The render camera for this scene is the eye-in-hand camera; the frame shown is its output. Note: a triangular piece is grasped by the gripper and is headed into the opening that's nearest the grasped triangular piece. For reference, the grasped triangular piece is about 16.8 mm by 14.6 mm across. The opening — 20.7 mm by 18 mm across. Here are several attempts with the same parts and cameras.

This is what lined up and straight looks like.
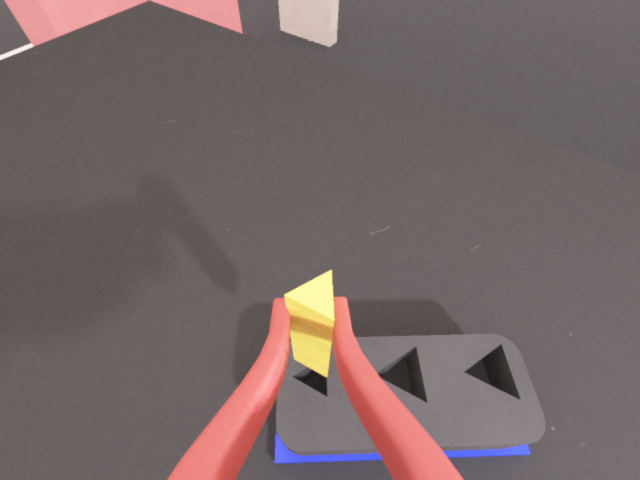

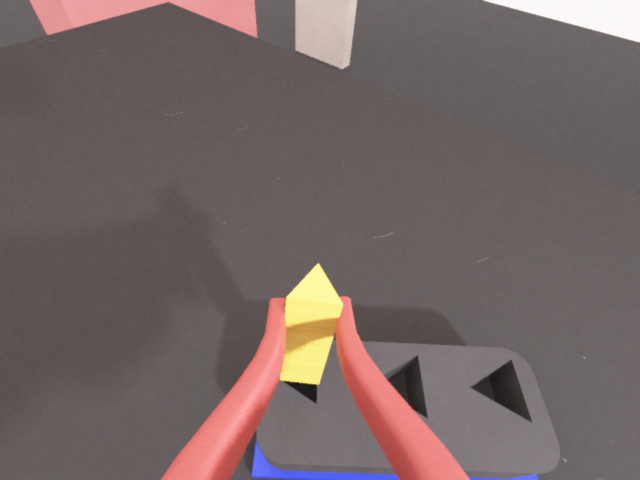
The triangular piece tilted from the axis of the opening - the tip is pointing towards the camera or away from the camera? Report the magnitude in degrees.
towards, 4.3°
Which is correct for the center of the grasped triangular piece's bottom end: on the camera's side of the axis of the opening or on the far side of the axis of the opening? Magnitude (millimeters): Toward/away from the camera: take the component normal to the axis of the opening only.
0 mm
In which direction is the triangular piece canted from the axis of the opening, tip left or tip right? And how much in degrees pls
left, 3.2°
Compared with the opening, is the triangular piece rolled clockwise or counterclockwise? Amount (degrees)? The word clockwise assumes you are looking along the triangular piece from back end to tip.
counterclockwise, 27.1°

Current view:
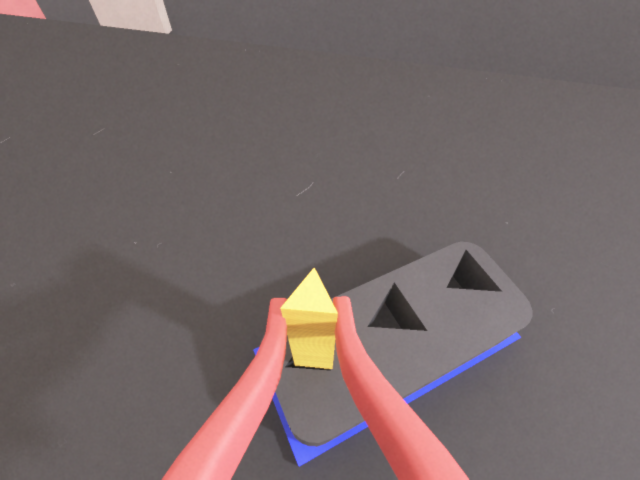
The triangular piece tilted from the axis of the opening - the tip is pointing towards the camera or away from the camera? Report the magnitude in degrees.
towards, 0.4°
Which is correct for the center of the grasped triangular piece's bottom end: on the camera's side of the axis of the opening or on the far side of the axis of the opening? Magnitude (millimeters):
0 mm
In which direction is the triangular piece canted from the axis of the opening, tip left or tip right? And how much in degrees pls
right, 2.2°
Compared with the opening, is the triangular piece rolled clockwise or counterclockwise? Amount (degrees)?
clockwise, 2.1°

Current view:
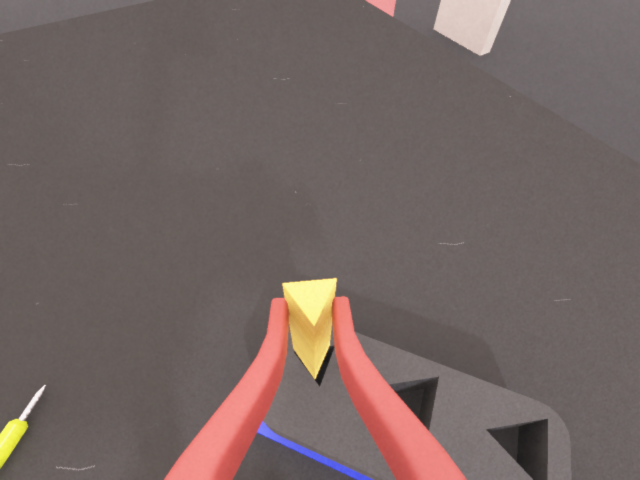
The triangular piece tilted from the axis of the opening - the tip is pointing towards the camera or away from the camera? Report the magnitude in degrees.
0.0°
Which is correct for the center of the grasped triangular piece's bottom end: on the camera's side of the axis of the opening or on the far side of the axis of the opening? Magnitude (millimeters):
camera's side, 1 mm
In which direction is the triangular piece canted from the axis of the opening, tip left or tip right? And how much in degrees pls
0.0°
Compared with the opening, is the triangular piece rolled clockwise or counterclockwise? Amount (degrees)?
clockwise, 2.3°

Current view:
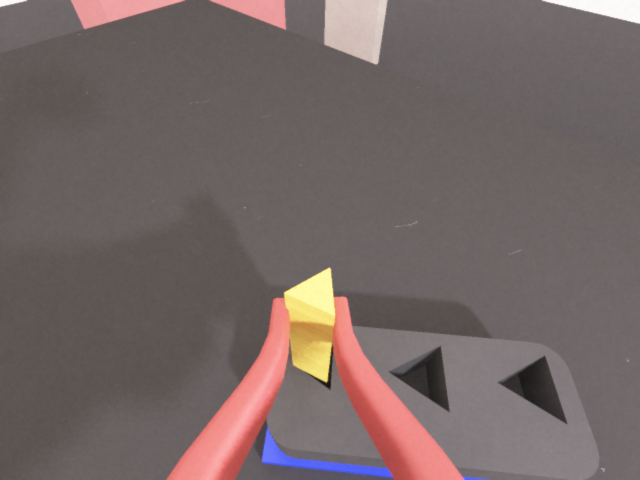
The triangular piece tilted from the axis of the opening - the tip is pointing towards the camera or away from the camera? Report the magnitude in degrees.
0.0°
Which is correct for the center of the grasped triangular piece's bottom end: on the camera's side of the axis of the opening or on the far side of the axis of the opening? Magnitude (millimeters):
0 mm
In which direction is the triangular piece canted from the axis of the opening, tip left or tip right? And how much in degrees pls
0.0°
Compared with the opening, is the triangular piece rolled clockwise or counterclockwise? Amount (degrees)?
counterclockwise, 8.8°

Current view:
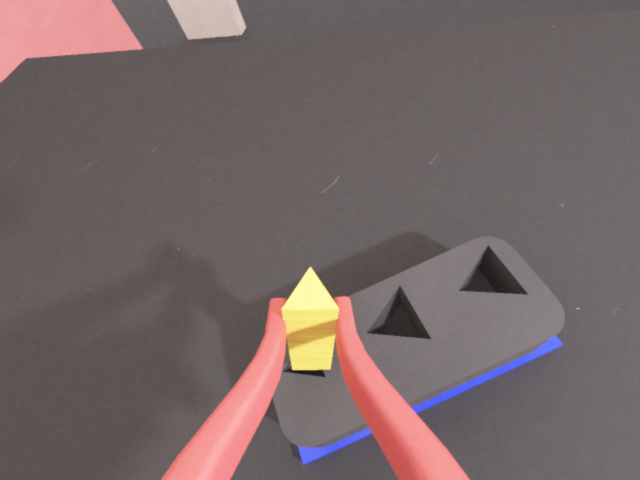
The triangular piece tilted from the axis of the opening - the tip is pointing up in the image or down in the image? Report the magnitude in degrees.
down, 4.8°
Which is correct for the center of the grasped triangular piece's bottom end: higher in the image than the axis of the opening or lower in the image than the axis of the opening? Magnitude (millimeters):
0 mm
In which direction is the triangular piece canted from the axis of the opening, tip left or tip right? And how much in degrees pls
left, 13.1°
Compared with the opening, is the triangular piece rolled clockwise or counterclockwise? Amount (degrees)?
counterclockwise, 10.0°

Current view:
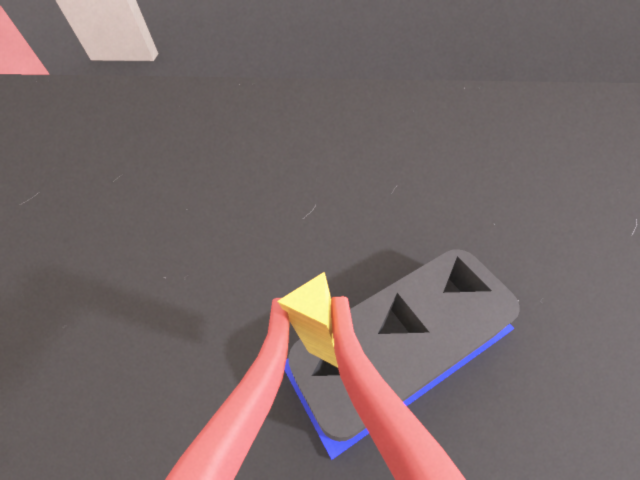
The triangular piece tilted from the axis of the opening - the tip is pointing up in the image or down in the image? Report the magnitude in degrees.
up, 2.7°
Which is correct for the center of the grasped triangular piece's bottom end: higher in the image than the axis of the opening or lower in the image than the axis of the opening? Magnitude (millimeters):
lower, 2 mm
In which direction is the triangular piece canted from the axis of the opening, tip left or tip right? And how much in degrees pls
right, 4.8°
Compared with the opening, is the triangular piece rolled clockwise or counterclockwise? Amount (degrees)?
clockwise, 29.3°

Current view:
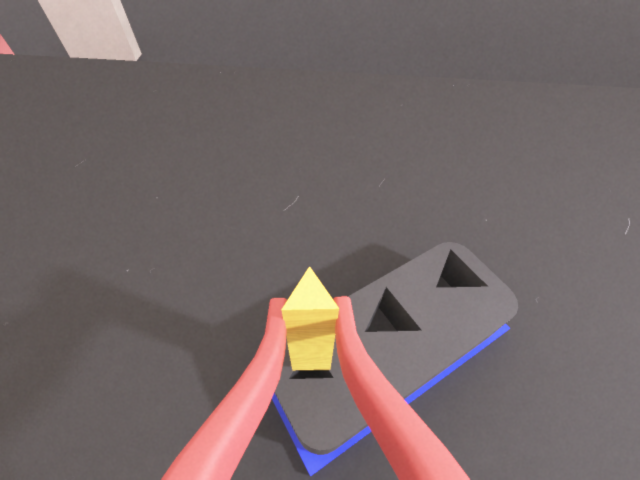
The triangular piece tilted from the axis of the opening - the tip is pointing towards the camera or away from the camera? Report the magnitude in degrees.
towards, 0.2°
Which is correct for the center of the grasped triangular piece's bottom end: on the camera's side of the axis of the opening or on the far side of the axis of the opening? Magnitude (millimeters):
far side, 1 mm
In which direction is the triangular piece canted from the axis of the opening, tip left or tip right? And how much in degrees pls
right, 0.1°
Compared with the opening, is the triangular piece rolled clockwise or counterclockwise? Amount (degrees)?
0.0°
